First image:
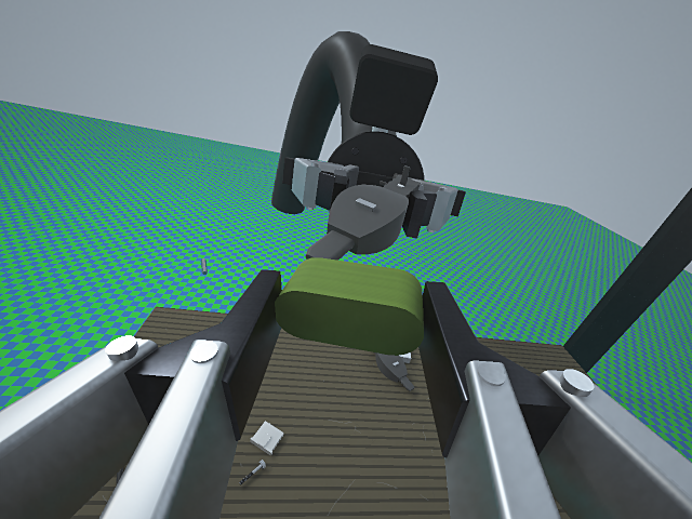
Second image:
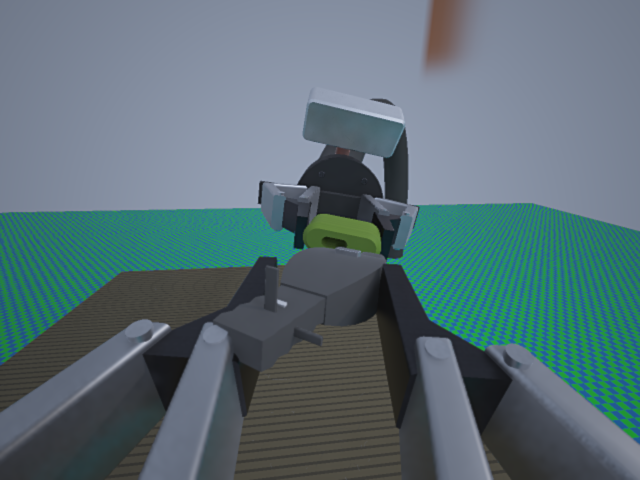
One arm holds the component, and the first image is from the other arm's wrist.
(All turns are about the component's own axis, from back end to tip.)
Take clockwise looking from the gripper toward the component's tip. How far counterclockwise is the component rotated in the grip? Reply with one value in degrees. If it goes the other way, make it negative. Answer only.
-2
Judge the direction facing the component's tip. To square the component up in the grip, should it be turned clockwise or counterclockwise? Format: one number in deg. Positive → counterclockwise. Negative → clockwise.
-2
